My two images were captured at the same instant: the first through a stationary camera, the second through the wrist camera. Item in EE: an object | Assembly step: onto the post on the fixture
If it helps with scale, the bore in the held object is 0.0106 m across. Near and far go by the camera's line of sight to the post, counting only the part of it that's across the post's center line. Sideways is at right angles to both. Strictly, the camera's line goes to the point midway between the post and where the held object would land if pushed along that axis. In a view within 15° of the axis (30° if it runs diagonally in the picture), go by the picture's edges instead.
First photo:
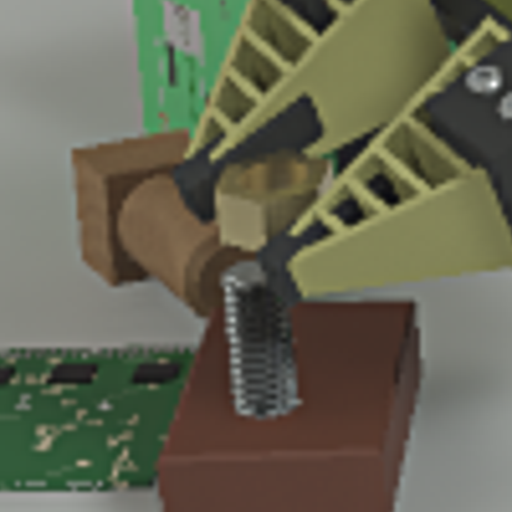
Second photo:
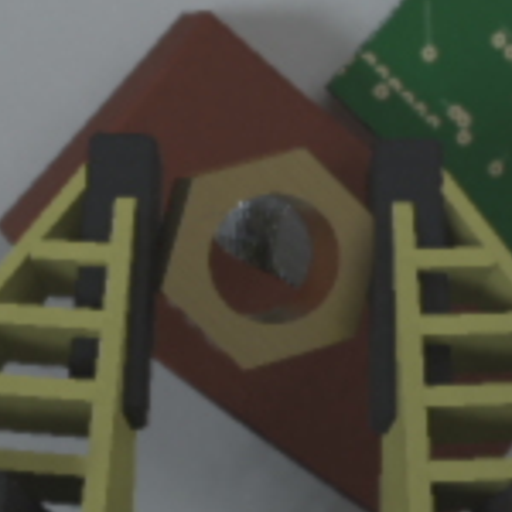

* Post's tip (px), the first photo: [254, 270]
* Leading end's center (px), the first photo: [280, 228]
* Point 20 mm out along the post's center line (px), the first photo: [244, 144]
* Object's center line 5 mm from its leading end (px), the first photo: [276, 197]
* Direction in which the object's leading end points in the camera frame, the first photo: [0.12, 0.95, 0.28]
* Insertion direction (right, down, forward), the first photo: [0.08, 0.98, 0.18]
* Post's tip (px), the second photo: [321, 244]
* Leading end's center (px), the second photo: [249, 252]
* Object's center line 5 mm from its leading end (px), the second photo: [264, 256]
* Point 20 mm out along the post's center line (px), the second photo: [409, 278]
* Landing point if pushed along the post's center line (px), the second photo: [219, 237]
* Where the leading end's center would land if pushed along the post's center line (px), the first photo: [285, 288]
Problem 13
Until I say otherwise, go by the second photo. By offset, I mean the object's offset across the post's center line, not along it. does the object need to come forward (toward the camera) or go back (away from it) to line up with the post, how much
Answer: back, 9.4 mm
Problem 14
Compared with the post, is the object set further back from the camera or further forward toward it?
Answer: Further forward
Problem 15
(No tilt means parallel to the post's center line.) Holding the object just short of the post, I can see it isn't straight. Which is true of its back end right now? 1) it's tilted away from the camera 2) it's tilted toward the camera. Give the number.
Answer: 2
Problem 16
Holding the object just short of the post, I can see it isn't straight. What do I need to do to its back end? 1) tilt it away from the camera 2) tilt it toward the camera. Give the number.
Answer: 1
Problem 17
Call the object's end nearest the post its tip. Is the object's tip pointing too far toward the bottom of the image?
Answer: Yes
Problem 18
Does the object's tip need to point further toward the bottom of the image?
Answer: No
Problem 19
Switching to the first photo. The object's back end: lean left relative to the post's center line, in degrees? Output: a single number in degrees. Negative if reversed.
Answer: 2.8
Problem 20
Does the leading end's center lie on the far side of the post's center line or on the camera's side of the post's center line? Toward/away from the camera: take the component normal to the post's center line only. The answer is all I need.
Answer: Camera's side
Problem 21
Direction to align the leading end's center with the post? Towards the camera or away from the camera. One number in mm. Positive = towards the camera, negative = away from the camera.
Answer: -9.0
